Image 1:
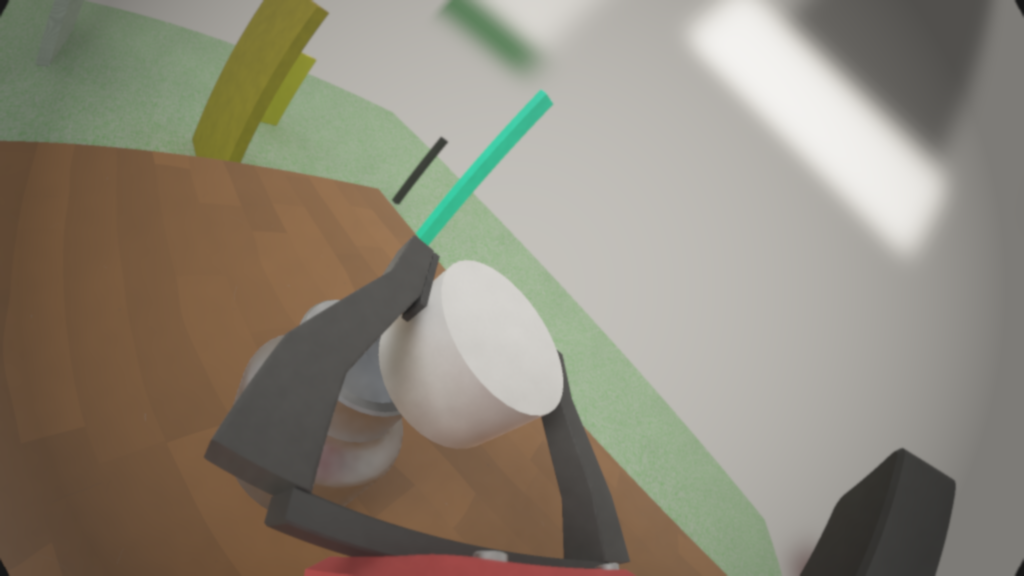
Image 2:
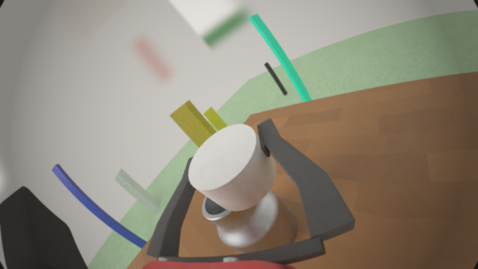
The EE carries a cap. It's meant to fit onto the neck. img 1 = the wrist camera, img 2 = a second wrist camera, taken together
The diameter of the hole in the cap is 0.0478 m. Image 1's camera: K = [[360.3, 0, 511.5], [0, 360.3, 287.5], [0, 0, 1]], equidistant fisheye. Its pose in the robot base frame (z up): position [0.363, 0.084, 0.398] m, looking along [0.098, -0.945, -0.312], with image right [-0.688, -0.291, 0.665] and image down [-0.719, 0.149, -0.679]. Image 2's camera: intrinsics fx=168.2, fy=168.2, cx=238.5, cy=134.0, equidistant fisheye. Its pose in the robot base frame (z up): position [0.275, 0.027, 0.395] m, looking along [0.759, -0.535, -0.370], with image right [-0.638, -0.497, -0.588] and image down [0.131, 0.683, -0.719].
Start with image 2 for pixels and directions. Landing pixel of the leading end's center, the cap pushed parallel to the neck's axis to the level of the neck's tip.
x=248, y=183

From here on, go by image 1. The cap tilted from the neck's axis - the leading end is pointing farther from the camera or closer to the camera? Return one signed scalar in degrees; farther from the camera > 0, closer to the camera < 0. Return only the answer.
6.6

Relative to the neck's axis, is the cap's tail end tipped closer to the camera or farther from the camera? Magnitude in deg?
6.6° closer

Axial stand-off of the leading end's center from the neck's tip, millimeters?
6.8 mm

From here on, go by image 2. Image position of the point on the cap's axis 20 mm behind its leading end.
x=228, y=163

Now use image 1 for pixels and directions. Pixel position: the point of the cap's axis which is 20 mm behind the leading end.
x=485, y=348

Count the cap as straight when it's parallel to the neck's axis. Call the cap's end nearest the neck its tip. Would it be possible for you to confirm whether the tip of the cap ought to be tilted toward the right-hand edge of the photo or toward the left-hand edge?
It ought to be tilted toward the right-hand edge.

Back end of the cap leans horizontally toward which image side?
Right

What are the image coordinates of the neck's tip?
x=366, y=351

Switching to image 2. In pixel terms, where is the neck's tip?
x=221, y=195

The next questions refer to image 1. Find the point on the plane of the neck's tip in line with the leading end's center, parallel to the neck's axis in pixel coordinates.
x=433, y=386

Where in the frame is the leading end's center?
x=444, y=375

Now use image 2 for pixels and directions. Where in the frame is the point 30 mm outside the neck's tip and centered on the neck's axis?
x=196, y=172

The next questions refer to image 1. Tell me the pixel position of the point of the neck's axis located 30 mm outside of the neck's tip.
x=416, y=288

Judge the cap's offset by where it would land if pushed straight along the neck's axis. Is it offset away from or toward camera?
Away

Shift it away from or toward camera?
Toward

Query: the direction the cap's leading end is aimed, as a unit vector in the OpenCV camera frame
[-0.74, 0.54, 0.40]

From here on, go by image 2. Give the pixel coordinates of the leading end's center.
x=243, y=178

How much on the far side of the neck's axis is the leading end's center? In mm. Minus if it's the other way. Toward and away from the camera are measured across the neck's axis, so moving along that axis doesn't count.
-16.0

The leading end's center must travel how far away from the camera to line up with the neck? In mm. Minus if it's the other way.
16.0
